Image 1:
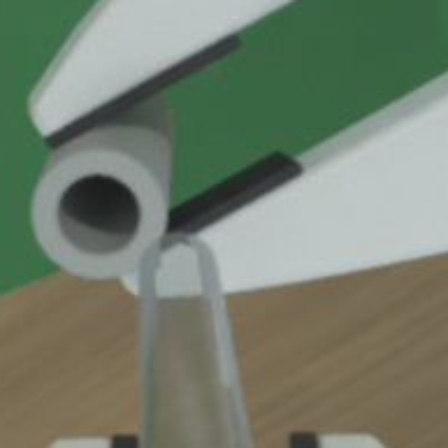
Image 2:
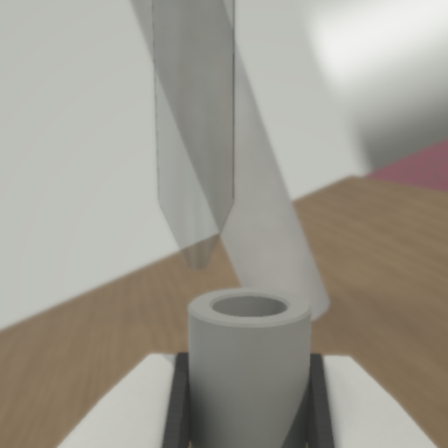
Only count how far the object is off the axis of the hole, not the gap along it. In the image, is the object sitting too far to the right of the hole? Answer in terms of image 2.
No

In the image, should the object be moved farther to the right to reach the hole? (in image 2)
Yes

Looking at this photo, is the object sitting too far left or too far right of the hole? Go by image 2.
It's sitting too far left.

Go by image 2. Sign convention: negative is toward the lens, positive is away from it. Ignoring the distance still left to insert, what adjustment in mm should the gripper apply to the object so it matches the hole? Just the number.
7.4

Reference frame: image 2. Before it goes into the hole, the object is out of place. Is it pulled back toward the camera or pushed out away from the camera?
Pulled back

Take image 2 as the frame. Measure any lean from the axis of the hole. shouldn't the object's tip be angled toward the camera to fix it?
yes

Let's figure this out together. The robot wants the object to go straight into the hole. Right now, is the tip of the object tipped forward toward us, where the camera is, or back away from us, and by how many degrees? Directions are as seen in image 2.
Back away from us, 3 degrees.
